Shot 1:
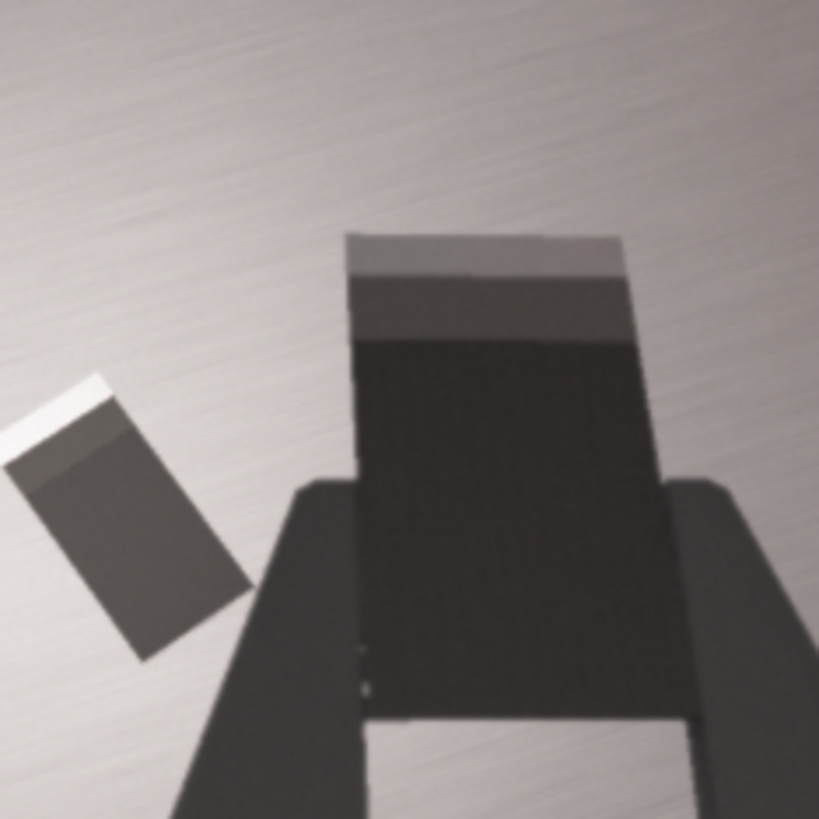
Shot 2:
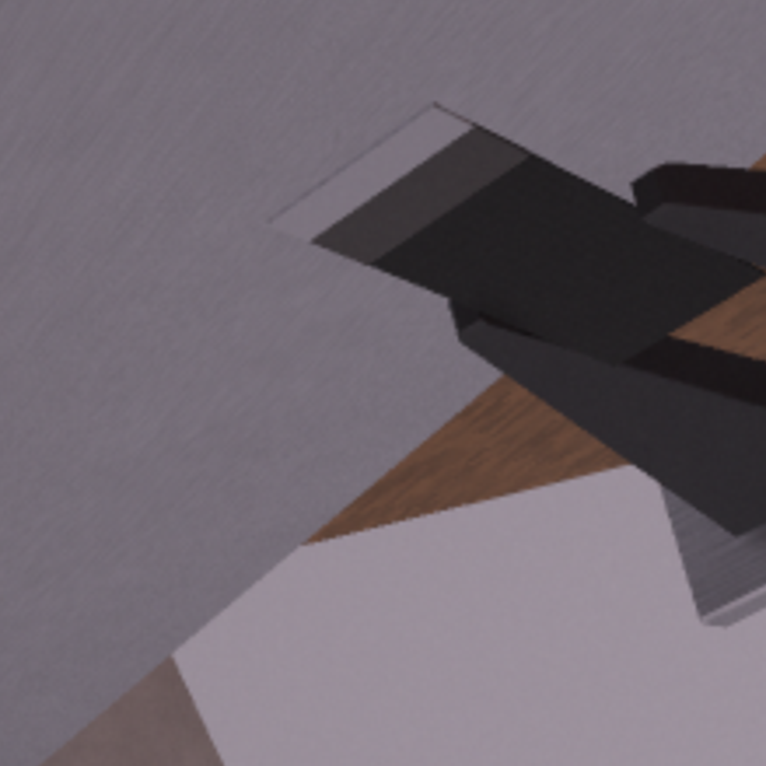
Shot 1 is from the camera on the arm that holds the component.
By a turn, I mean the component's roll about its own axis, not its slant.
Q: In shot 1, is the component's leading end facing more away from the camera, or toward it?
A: Away

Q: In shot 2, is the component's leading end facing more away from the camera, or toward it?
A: Toward

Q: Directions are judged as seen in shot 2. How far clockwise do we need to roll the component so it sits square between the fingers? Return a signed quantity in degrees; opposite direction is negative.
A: 0.5
